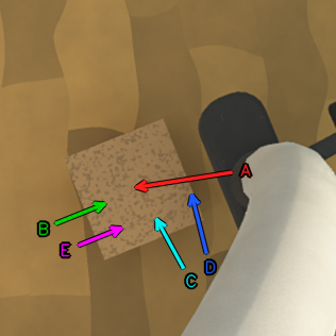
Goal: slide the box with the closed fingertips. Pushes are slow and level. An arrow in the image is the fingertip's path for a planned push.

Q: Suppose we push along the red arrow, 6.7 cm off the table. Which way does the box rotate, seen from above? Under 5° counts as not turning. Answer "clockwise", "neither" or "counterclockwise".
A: neither
